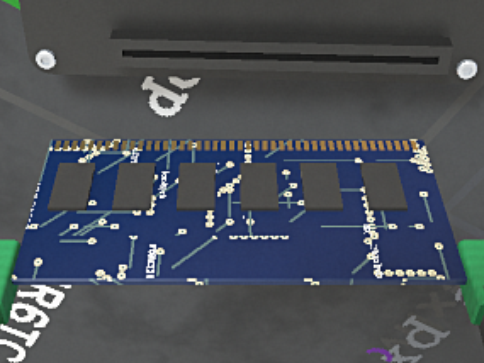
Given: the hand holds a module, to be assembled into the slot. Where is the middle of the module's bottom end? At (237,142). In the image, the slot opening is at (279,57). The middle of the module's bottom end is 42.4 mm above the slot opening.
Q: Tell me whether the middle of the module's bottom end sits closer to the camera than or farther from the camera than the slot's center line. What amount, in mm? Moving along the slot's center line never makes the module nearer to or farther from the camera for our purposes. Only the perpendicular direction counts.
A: Farther, 0.7 mm

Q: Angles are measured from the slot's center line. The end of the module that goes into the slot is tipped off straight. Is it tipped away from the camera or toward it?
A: toward

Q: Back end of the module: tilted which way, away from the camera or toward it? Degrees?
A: Away from the camera, 4°

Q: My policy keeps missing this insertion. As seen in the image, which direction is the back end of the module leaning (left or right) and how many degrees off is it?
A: Right, 2 degrees

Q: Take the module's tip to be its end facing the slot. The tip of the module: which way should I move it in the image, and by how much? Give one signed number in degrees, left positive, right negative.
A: -2°

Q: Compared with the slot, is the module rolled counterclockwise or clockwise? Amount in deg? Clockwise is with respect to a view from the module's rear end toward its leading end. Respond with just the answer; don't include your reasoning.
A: 0°

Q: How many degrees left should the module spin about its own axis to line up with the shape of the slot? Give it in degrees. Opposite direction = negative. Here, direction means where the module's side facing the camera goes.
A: 0
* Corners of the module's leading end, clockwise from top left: (60,139), (413,139), (412,144), (61,144)
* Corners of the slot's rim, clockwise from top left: (127,49), (434,56), (432,64), (127,57)
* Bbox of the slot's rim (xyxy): [127, 49, 434, 64]
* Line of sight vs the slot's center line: 28°
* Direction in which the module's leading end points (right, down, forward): [0.00, -0.66, 0.75]
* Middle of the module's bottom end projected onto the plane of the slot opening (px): (241,59)
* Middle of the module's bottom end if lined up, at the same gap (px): (282,139)
